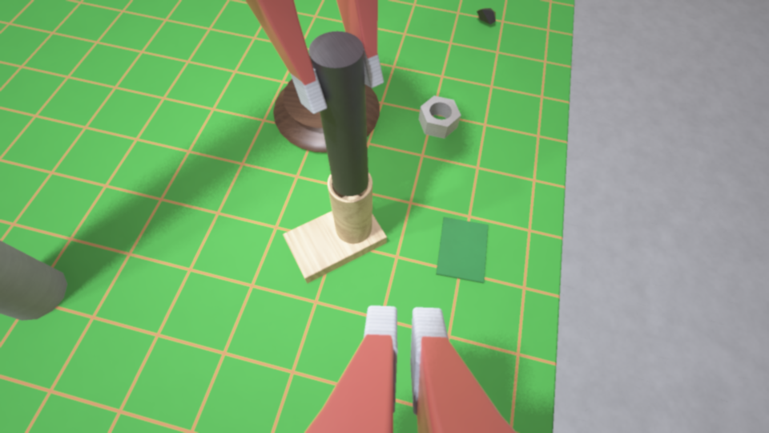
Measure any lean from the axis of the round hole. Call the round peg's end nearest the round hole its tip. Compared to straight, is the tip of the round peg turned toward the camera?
Yes

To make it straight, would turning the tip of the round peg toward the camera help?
No

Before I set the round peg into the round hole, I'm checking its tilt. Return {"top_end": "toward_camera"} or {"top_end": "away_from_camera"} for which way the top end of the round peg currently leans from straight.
{"top_end": "away_from_camera"}

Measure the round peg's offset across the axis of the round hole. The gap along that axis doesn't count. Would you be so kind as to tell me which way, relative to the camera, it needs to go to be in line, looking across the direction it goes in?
Away from the camera
